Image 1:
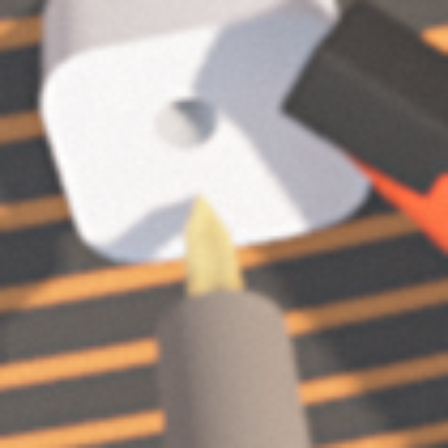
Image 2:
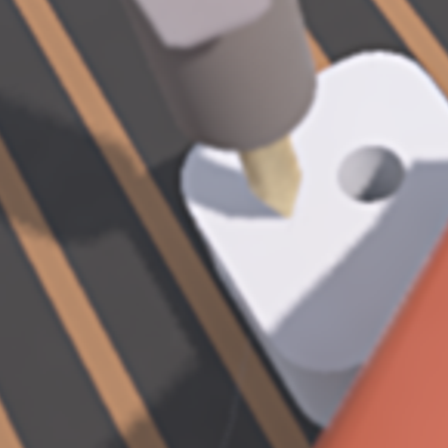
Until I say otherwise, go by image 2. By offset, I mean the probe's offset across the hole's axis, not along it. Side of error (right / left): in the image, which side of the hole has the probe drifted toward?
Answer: Left

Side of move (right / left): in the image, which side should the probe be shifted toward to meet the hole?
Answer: Right

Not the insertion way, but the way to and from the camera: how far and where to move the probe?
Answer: 2.1 mm farther from the camera

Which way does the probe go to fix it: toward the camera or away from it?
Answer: Away from the camera, 2.1 mm.
